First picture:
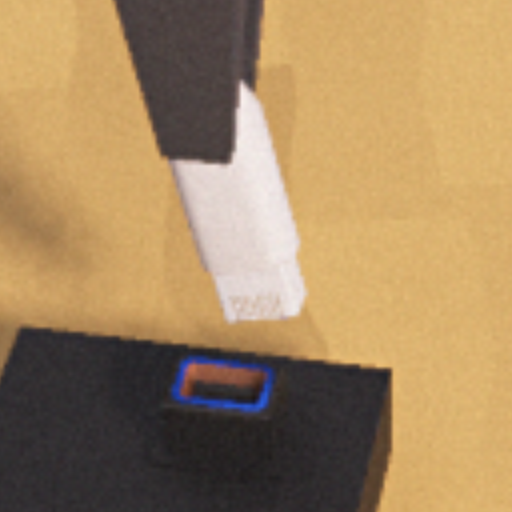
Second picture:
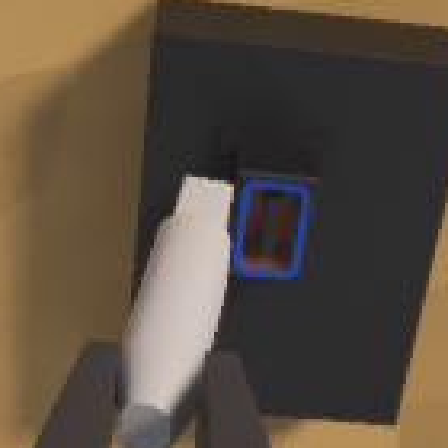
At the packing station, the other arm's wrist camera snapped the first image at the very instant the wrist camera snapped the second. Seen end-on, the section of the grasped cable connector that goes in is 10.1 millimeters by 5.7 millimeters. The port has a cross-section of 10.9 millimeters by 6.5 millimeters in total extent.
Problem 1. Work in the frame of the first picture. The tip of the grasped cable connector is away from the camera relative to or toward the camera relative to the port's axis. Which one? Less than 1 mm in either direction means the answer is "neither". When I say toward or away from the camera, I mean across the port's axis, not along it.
away
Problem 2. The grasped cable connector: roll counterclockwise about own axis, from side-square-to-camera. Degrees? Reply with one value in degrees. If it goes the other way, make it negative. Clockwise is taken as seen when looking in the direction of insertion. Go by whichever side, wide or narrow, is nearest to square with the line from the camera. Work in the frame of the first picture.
-22
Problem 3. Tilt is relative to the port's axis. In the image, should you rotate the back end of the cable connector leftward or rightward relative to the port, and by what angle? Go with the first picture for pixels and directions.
Rightward, 11°
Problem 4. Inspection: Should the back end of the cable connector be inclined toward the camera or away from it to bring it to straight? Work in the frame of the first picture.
The back end should be inclined 12° toward the camera.
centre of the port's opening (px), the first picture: (223, 383)
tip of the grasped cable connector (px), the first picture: (266, 308)
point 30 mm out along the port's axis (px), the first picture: (208, 208)
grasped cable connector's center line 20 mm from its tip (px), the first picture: (226, 176)
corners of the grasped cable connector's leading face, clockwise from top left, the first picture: (235, 299), (307, 292), (297, 317), (225, 323)
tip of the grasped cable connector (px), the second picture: (205, 213)
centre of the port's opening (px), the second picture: (271, 230)
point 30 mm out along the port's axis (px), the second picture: (284, 358)
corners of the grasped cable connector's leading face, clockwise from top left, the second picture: (184, 174), (233, 183), (225, 251), (178, 242)
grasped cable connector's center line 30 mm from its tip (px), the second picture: (153, 398)
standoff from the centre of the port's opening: 6.3 mm
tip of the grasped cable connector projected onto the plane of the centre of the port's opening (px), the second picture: (205, 191)
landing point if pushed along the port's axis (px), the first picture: (268, 342)
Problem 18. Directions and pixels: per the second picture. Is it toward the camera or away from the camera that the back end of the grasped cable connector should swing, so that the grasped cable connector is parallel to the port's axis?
toward
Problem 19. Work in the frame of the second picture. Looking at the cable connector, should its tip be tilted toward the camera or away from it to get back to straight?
away
